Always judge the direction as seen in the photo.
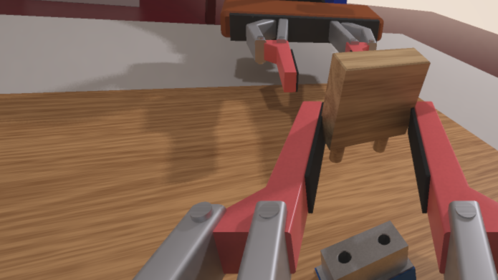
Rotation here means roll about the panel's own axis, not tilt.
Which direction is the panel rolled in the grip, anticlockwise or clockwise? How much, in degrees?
Anticlockwise, 28°
